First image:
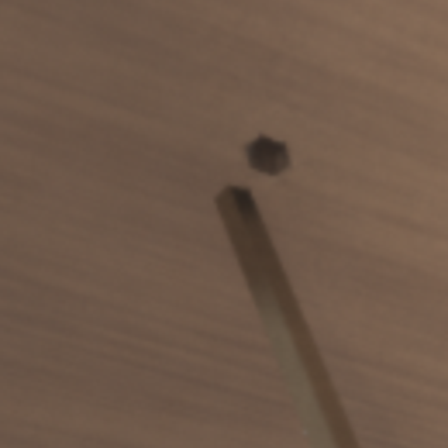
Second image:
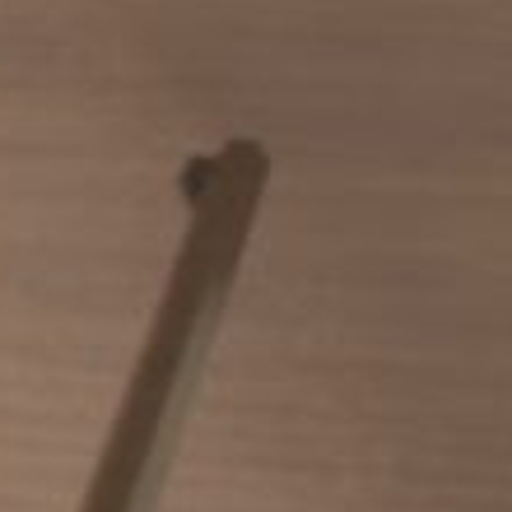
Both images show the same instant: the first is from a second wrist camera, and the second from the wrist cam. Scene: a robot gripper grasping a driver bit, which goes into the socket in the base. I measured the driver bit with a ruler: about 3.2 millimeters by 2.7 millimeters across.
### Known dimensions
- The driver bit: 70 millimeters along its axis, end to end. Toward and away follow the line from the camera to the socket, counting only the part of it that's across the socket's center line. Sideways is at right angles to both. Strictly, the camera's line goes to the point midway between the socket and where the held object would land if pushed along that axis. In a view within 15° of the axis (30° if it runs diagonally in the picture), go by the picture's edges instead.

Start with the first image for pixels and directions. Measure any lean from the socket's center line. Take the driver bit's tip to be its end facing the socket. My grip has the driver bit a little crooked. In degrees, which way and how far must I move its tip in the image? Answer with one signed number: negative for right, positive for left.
-14.9°
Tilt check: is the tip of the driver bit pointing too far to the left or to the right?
left
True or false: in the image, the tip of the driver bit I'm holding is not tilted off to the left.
False
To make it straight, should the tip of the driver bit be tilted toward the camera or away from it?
The tip should be tilted 5.8° toward the camera.
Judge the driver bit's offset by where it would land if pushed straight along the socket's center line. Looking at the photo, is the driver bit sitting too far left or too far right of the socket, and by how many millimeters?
Too far left, 2.0 mm
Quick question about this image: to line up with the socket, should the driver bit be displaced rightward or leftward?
It should be displaced rightward.
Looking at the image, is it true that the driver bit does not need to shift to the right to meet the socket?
No
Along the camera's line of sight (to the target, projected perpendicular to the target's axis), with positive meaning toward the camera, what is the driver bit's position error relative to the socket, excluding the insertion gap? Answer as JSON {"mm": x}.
{"mm": -2.7}
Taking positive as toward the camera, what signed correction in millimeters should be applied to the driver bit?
+2.7 mm
